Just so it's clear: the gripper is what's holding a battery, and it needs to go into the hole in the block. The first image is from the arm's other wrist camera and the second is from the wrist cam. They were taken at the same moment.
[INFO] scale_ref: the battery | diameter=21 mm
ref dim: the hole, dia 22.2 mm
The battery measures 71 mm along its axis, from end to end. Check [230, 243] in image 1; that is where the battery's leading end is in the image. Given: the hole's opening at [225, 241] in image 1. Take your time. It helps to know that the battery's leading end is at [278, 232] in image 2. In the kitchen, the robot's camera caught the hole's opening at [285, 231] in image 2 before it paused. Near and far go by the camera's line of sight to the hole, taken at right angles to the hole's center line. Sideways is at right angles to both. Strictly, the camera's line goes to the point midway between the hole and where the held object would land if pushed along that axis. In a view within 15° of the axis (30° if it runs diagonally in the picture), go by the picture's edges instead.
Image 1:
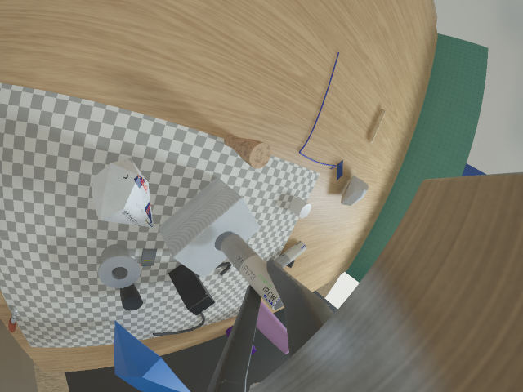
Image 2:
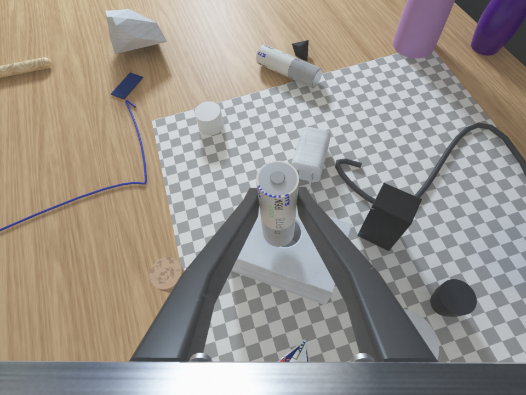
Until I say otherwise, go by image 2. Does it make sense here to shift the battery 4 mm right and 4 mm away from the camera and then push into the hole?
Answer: Yes. It's already straight, so go ahead.
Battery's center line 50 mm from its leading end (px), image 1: [266, 282]
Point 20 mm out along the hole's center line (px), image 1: [237, 255]
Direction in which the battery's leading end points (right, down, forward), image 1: [-0.62, -0.45, 0.64]
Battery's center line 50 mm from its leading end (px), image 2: [277, 197]
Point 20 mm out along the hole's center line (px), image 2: [285, 220]
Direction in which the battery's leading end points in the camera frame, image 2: [0.05, 0.46, 0.89]
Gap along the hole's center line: 10 mm
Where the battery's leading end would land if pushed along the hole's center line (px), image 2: [278, 237]
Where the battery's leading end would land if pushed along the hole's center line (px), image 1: [225, 237]
